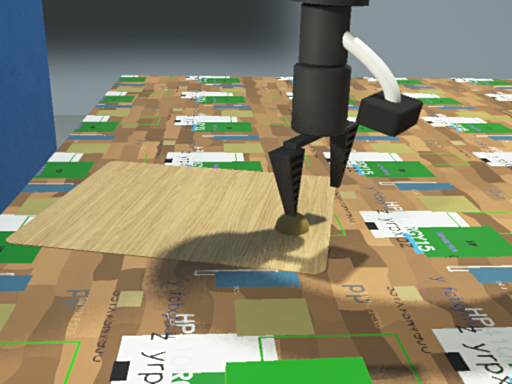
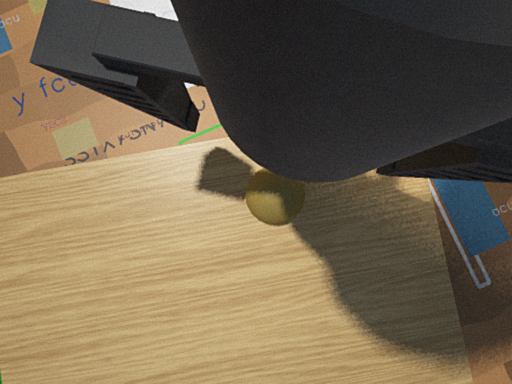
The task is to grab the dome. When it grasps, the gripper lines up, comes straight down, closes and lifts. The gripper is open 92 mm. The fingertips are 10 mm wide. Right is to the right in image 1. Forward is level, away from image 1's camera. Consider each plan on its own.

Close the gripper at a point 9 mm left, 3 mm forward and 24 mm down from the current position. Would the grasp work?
No.

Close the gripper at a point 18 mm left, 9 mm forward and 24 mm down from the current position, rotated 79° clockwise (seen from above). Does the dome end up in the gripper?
No.
